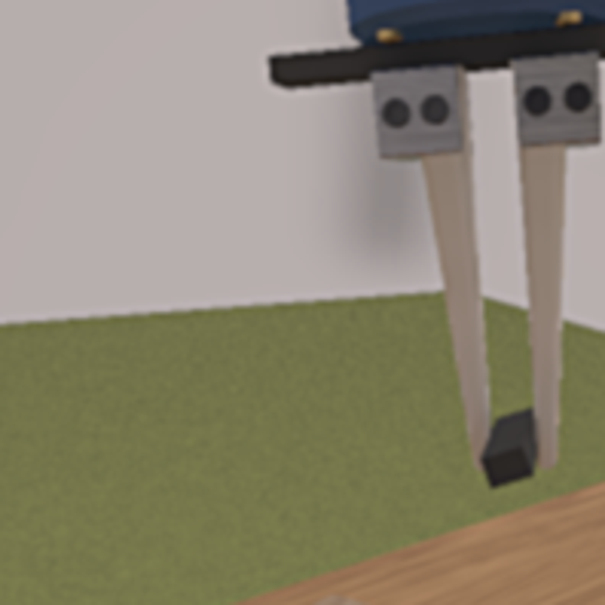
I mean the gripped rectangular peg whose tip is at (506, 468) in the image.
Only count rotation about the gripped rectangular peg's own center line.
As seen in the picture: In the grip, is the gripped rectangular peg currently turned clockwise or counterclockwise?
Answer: Counterclockwise
